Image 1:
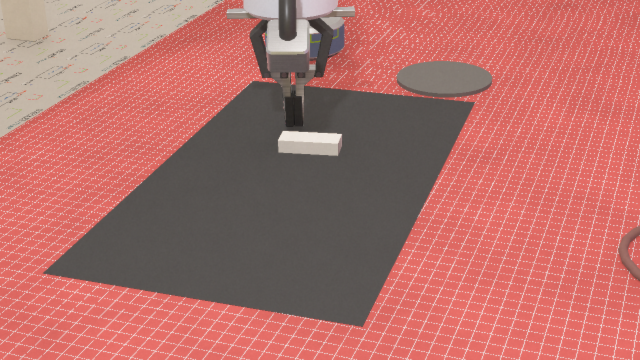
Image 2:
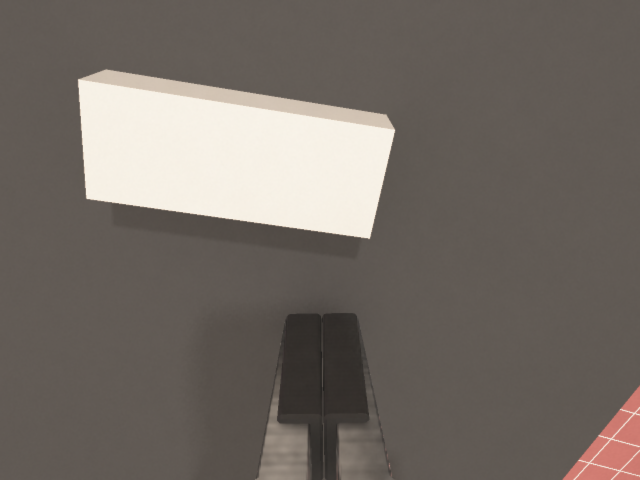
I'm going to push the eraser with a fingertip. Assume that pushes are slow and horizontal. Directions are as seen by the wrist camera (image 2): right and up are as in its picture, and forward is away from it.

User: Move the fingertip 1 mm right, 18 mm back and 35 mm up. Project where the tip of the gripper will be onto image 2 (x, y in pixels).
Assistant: (329, 172)

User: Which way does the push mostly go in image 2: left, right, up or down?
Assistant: up

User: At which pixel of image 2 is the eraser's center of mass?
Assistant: (240, 155)

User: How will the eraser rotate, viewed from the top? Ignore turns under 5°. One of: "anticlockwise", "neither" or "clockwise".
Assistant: anticlockwise

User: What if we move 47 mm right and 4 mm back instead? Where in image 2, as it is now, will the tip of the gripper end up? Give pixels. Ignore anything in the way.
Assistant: (543, 346)
